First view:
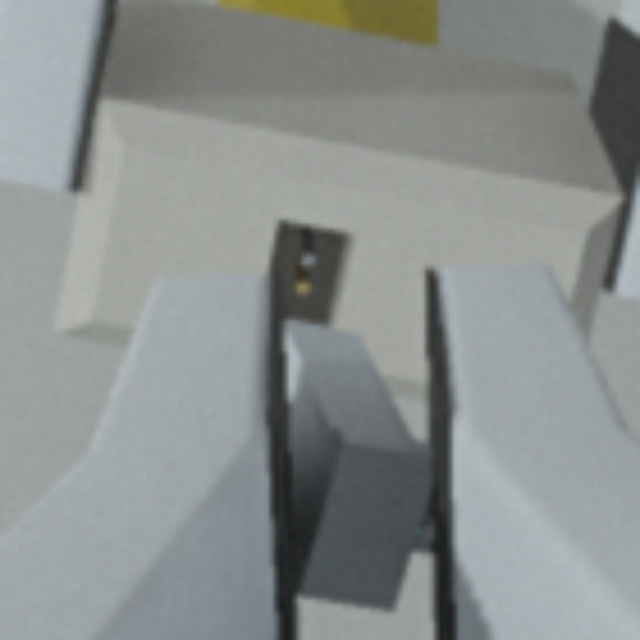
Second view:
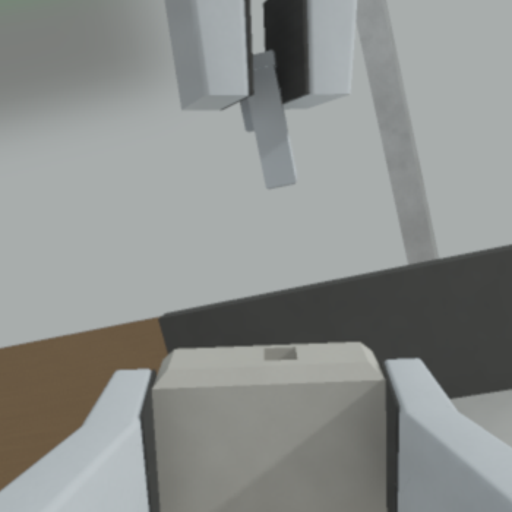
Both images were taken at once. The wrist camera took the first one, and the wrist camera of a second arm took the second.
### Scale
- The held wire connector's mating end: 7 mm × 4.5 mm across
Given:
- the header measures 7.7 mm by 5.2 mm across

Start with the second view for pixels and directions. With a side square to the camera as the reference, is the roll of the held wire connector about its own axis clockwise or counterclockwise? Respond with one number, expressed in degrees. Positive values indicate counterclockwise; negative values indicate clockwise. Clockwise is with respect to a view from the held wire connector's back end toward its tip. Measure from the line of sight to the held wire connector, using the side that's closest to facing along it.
-3

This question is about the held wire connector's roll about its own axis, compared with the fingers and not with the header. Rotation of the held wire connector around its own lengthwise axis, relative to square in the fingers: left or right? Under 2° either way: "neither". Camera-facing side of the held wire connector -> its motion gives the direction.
Left

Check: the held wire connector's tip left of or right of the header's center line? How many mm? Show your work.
Tip at (282, 185), header at (280, 353)
Gap along the axis ≈ 26.8 mm
Pushed straight in, it lands at (288, 358)
Its miss has a component of 7.8 px right
Scale that way ≈ 6.35 px/mm
Offset = 7.8 / 6.35 = 1.2 mm
So: Right, 1.2 mm

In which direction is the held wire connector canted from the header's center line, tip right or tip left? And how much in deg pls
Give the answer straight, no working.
Right, 9°

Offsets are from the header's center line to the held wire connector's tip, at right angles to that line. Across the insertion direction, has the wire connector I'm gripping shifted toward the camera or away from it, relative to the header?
It has shifted toward the camera.

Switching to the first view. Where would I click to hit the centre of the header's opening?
(305, 281)

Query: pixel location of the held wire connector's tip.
(303, 381)

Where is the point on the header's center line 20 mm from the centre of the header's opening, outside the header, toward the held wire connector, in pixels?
(310, 393)

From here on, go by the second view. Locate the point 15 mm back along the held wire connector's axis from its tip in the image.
(262, 82)

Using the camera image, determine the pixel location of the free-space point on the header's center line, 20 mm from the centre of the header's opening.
(275, 228)

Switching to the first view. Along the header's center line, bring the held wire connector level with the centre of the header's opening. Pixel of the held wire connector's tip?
(297, 232)

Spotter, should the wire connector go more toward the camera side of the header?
No

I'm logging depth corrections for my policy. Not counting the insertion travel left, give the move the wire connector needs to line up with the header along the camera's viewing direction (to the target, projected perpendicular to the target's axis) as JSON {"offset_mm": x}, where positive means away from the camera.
{"offset_mm": 3.4}
